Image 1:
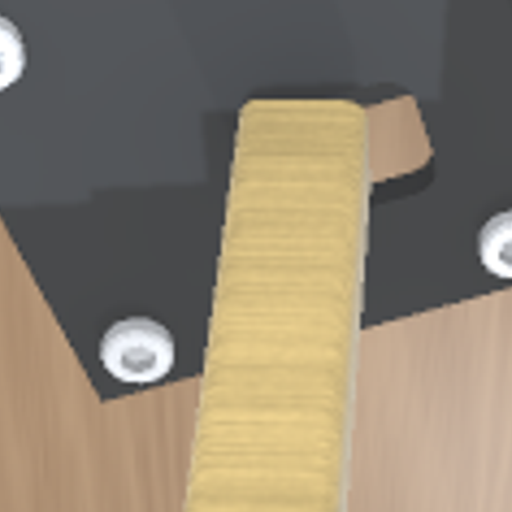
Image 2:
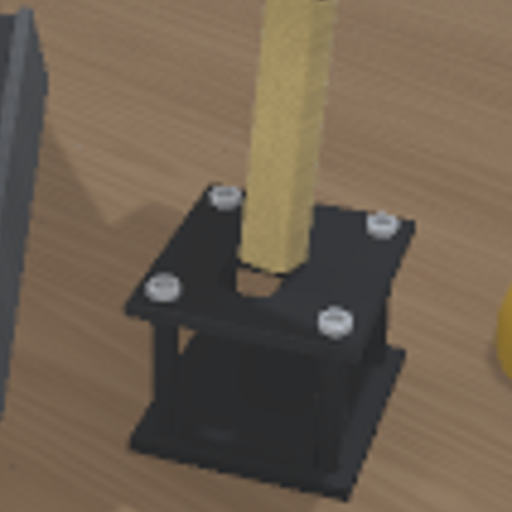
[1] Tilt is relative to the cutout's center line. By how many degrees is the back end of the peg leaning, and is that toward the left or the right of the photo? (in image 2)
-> 4°, toward the right.

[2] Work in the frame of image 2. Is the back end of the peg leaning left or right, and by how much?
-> Right, 4°

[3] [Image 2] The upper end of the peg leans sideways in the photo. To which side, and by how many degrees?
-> Right, 4°

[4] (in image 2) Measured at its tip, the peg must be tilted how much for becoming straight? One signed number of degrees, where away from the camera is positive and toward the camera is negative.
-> +7°

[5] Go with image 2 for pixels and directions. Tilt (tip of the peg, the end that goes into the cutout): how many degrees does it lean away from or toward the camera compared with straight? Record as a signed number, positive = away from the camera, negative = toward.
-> -7°

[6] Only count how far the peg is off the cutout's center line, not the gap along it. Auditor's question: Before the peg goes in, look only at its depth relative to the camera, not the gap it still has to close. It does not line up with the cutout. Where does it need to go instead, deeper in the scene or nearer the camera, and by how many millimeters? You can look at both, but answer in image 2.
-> Nearer the camera, 2.5 mm

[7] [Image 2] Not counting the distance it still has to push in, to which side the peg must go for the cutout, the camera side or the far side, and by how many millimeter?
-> To the camera side, 2.5 mm.

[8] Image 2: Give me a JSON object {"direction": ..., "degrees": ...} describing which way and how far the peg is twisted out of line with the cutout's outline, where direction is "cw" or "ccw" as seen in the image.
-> {"direction": "cw", "degrees": 15}

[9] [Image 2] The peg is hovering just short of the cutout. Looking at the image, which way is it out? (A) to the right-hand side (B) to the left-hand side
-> A

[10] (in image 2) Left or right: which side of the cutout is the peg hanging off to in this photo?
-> right

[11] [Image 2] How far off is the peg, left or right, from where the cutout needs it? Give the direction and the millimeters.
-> 4.0 mm right
